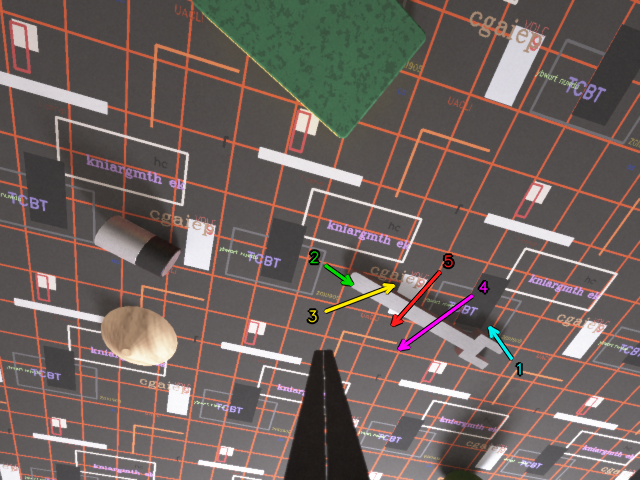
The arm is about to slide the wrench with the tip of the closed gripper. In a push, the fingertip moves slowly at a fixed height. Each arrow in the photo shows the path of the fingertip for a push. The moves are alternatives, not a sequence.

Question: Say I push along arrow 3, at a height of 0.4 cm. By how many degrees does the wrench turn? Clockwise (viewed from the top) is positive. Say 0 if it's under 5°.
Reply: 13

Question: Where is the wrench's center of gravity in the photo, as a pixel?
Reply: (431, 321)

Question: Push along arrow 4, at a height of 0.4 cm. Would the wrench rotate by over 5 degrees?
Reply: Yes.
